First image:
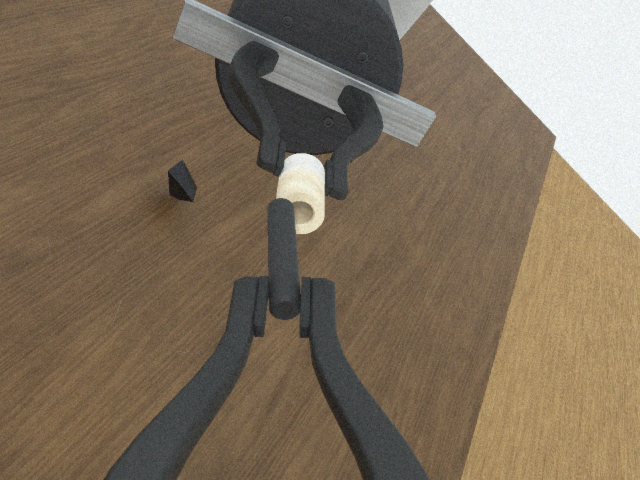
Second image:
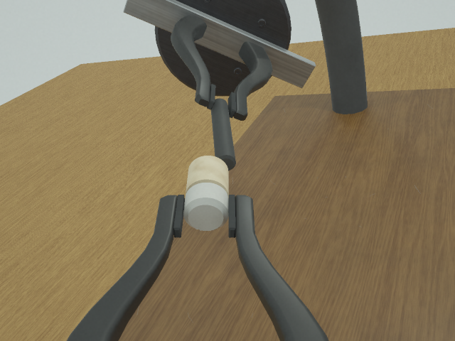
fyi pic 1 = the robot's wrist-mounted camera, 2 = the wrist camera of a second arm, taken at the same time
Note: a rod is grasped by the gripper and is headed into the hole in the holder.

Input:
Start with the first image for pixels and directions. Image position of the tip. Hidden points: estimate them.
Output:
[280, 207]

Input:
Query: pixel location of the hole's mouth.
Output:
[299, 213]

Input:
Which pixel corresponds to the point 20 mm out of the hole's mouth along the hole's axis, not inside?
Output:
[297, 255]

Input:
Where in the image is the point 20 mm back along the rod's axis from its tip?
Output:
[282, 249]

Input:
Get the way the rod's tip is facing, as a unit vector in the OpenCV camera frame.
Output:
[-0.08, -0.59, 0.80]

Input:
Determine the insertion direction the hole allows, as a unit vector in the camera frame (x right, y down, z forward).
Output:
[0.01, -0.59, 0.81]

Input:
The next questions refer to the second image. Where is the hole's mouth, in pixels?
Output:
[208, 171]

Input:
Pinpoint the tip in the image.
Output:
[225, 164]

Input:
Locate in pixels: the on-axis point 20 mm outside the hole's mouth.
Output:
[210, 142]

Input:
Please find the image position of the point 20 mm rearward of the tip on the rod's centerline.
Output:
[222, 134]

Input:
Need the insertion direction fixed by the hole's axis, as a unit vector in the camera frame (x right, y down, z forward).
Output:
[0.00, 0.60, -0.80]

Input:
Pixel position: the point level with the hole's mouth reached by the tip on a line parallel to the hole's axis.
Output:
[225, 169]

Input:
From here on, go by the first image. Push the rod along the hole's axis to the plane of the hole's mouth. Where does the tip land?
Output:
[281, 202]

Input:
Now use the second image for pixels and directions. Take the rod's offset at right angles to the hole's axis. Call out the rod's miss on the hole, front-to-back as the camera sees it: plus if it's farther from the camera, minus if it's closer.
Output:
-2 mm

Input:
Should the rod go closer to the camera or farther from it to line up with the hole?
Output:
Farther

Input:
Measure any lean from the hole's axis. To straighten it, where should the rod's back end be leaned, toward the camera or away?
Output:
It should be leaned away from the camera.

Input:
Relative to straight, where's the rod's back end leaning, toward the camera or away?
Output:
It's leaning toward the camera.

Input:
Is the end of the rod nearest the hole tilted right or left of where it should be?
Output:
right

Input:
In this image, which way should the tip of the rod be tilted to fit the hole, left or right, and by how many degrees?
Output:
Left, 4 degrees

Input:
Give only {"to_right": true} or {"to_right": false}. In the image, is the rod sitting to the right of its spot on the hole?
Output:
{"to_right": true}

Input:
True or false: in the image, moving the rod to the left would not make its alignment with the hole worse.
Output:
True
